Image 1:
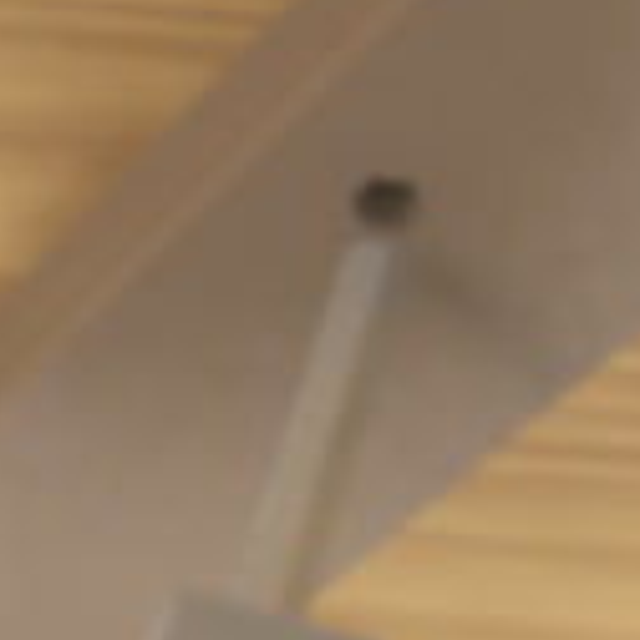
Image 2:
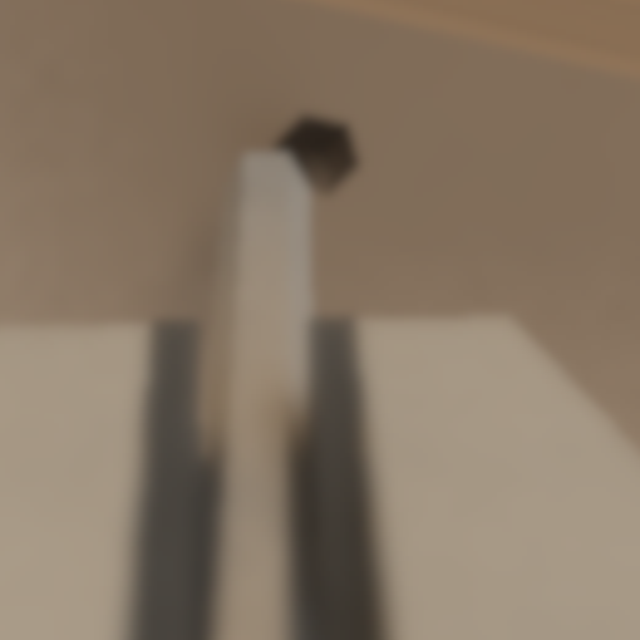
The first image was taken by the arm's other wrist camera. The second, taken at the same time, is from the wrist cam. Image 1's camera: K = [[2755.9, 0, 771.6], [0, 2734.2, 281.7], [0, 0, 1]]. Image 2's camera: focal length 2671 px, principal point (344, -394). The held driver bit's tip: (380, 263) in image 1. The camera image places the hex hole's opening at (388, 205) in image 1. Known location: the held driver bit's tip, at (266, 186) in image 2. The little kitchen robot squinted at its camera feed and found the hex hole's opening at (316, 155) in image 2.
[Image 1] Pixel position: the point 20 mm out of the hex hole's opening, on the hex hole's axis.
(343, 508)
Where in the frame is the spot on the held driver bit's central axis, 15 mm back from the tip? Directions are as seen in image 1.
(310, 480)
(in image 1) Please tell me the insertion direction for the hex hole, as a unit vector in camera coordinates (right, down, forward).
[0.00, -0.71, 0.70]
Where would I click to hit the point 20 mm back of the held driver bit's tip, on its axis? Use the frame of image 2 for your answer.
(261, 357)
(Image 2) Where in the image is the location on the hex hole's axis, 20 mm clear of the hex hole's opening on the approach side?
(332, 374)
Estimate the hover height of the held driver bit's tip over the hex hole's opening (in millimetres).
1.9
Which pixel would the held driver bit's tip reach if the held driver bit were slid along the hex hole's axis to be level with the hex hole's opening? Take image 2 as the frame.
(266, 168)
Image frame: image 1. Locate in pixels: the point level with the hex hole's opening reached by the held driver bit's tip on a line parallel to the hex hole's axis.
(384, 236)
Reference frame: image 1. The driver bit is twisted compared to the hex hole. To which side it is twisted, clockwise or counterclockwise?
Counterclockwise
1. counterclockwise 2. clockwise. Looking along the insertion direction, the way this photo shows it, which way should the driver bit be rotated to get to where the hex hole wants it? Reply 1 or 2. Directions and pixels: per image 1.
2
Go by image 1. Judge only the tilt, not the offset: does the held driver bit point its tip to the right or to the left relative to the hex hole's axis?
right
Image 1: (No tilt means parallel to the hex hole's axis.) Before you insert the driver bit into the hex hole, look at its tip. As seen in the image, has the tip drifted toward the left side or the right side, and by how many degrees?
The right side, 7 degrees
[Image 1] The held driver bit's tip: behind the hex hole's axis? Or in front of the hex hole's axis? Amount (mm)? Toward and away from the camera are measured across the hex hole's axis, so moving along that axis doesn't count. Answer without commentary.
2.3 mm behind
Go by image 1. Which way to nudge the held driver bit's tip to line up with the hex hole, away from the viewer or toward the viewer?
toward
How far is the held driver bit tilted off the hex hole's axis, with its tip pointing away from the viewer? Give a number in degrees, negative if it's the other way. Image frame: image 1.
1
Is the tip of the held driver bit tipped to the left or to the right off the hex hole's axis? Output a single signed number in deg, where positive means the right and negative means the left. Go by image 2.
1
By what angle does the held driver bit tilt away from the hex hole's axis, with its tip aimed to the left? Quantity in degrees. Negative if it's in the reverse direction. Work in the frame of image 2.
-1
